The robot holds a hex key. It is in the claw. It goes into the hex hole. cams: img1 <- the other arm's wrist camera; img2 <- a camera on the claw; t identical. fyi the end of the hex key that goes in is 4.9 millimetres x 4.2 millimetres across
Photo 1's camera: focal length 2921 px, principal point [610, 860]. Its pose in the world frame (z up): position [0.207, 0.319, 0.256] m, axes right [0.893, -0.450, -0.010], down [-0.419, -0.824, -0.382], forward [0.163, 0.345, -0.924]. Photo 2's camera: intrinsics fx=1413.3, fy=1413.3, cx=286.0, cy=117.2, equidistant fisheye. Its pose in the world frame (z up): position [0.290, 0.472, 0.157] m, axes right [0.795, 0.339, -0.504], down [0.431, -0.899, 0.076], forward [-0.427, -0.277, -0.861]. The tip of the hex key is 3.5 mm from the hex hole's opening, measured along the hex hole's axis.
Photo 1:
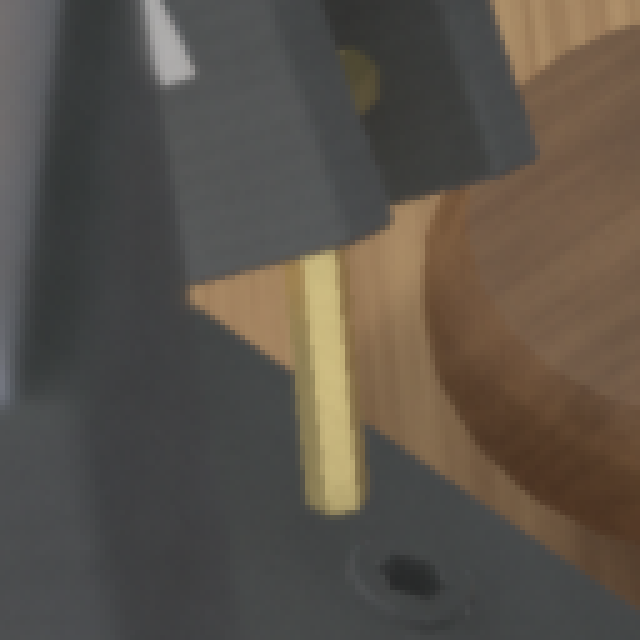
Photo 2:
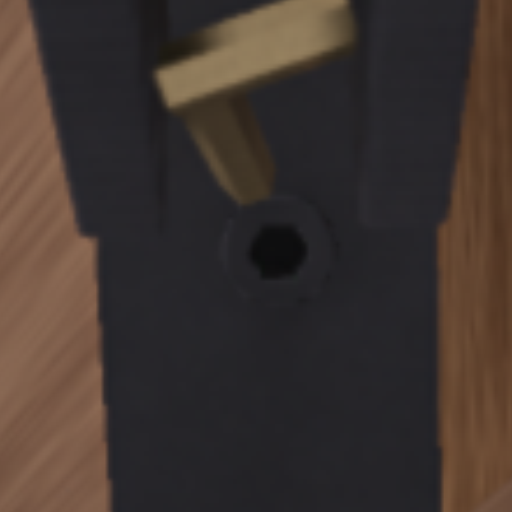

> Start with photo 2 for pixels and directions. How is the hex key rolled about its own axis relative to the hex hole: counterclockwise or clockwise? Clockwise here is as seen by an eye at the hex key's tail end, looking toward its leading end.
Counterclockwise
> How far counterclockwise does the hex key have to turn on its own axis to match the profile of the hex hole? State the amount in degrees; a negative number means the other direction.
-18
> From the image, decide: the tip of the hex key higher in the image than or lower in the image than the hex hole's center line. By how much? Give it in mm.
Higher, 7 mm
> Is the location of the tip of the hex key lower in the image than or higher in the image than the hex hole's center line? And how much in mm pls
Higher, 7 mm
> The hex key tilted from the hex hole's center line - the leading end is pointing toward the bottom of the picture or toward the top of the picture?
Down
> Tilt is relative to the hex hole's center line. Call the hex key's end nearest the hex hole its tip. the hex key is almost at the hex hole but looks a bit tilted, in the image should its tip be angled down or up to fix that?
its tip should be angled up.
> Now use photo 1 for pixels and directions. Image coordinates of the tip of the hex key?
[338, 502]
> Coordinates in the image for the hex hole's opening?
[412, 573]
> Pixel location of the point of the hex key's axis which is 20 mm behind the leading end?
[316, 266]
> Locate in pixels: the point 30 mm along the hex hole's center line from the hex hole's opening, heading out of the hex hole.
[516, 262]
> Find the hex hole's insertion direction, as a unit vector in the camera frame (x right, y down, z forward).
[-0.30, 0.69, 0.66]
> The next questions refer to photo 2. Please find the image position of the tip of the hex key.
[249, 179]
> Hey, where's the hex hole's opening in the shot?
[278, 252]
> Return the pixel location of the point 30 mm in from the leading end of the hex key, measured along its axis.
[198, 73]
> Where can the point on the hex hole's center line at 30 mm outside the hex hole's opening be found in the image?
[271, 323]
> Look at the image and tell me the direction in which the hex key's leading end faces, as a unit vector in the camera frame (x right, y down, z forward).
[0.09, 0.27, 0.96]
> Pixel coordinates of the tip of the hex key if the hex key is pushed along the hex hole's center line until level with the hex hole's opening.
[251, 174]
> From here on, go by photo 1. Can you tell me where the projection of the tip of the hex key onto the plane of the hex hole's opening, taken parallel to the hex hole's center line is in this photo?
[328, 536]
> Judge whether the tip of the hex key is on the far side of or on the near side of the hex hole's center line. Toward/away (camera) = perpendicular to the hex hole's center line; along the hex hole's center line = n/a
Far side
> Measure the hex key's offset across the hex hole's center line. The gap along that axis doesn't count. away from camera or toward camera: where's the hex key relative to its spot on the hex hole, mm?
away from camera, 1 mm
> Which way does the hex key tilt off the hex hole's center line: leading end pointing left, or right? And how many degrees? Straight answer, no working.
Right, 20 deg
